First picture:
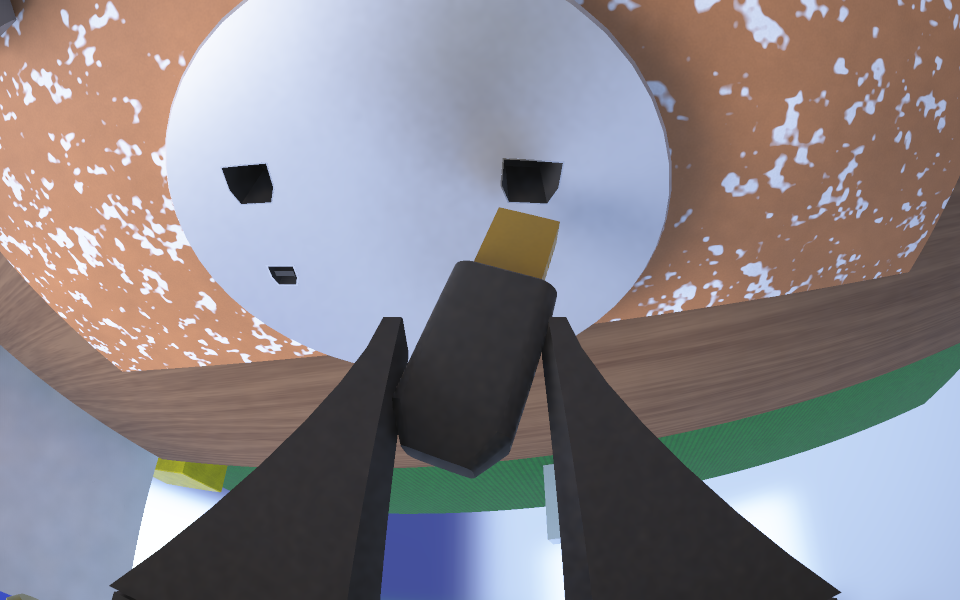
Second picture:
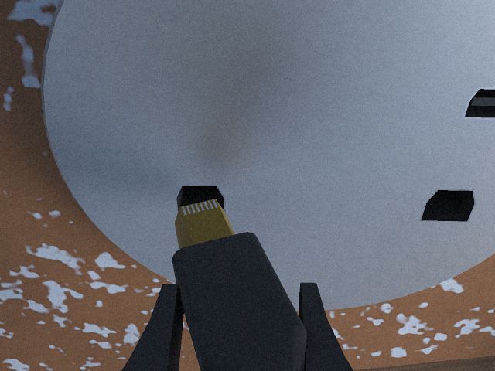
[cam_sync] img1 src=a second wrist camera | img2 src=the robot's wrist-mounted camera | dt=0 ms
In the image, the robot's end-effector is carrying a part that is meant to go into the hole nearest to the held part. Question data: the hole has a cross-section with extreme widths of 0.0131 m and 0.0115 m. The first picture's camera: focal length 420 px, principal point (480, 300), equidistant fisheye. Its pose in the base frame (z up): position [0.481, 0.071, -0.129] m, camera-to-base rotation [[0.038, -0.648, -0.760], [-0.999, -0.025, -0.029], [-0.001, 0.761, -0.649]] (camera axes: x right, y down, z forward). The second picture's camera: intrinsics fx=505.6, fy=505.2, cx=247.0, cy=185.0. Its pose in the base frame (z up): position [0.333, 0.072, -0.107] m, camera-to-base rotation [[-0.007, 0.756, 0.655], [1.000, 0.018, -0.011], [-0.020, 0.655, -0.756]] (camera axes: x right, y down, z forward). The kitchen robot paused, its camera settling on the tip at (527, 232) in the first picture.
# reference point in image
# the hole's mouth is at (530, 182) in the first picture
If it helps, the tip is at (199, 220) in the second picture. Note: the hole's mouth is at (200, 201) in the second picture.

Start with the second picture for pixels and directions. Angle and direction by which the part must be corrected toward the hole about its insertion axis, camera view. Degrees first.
2° clockwise
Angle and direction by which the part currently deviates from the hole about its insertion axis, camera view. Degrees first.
2° counterclockwise
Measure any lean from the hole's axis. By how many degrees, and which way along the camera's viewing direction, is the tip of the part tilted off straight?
10° away from the camera
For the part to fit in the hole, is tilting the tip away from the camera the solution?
No
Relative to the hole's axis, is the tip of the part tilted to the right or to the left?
left
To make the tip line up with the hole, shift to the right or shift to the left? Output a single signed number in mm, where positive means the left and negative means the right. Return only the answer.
0
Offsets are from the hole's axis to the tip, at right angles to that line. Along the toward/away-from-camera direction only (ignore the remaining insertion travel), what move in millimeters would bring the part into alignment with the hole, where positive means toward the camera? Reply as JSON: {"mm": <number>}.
{"mm": -5}
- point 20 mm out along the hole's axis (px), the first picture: (540, 239)
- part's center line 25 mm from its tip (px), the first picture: (490, 328)
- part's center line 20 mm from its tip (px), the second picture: (220, 272)
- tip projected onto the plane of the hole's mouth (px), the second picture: (204, 188)
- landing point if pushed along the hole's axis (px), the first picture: (523, 199)
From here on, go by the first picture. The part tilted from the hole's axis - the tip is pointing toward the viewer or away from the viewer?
toward
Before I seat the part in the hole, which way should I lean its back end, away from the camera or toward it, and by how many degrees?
Toward the camera, by 3 degrees.
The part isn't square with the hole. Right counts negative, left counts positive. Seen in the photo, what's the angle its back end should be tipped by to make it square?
-20°
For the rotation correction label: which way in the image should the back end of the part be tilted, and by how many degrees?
Right, 20°
